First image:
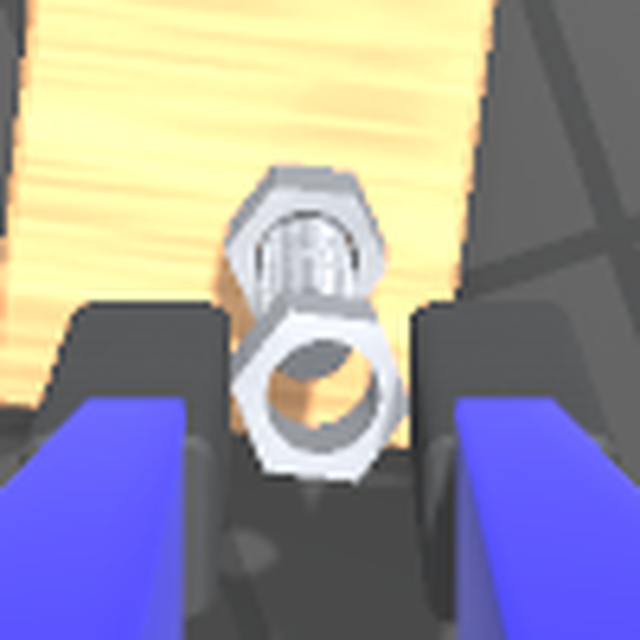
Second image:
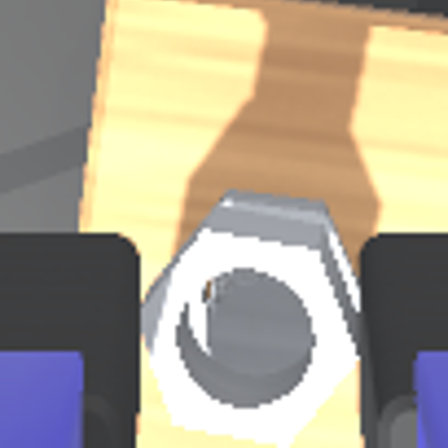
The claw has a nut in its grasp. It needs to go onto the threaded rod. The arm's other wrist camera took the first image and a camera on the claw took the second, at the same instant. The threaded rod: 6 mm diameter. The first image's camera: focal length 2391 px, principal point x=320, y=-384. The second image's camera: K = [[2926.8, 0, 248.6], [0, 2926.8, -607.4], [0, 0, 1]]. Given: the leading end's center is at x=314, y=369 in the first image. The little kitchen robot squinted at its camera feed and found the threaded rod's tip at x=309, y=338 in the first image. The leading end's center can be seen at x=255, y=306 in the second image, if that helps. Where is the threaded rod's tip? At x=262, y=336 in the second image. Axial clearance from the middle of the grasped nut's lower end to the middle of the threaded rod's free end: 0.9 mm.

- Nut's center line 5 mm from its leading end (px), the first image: x=322, y=396
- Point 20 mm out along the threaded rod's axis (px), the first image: x=313, y=499
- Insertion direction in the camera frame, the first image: [-0.02, -0.14, 0.99]
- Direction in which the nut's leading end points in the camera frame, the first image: [-0.10, -0.01, 1.00]
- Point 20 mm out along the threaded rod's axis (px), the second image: x=256, y=420
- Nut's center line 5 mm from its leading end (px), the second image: x=245, y=337
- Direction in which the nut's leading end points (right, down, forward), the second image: [0.10, 0.01, 1.00]
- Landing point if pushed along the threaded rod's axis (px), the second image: x=255, y=303
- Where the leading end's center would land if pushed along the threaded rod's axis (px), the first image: x=314, y=362
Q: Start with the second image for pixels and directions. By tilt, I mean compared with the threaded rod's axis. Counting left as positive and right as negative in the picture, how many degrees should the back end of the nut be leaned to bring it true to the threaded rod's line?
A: -5°
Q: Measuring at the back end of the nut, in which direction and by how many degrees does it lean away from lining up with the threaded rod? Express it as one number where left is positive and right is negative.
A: +5°
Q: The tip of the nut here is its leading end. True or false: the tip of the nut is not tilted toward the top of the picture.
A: False
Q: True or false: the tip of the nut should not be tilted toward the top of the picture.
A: True
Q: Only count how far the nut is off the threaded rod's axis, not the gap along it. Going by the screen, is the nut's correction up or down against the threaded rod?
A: The correction is down on the screen.
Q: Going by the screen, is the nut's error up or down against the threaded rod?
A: The error is up on the screen.
